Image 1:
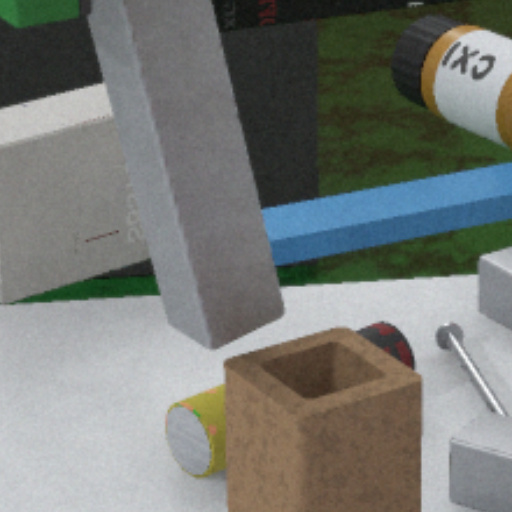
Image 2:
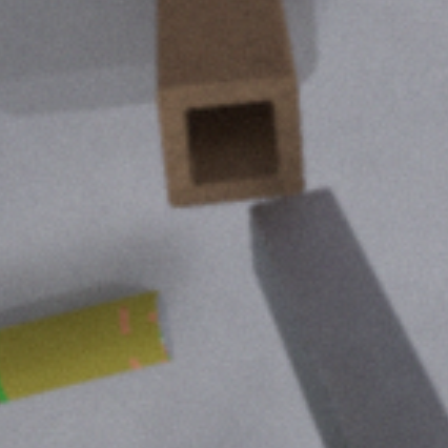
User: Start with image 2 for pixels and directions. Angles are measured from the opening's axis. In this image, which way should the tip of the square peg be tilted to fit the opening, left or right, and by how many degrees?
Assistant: Right, 11 degrees

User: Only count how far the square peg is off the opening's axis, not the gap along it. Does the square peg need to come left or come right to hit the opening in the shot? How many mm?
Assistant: Left, 7 mm

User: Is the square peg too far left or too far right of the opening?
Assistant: right

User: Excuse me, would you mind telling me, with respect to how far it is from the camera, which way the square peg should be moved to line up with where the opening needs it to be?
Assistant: Nearer the camera

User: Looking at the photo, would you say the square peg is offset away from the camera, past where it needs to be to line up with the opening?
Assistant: Yes

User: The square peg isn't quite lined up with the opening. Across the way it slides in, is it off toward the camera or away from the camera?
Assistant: away

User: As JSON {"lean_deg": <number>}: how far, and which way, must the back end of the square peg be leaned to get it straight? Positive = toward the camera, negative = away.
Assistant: {"lean_deg": 4}

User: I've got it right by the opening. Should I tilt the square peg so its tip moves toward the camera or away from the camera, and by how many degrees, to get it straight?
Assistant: Tip away from the camera, 4°

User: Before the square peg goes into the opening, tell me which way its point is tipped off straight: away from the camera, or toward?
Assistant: Toward
